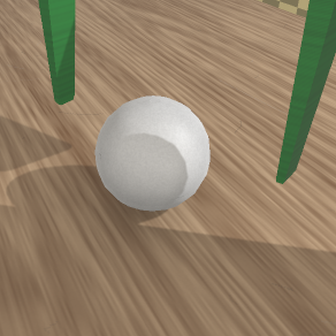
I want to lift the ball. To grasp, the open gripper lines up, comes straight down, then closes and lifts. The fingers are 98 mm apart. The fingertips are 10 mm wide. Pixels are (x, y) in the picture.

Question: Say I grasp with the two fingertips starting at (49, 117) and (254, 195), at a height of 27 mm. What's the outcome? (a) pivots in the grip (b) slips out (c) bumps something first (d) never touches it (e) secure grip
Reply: e
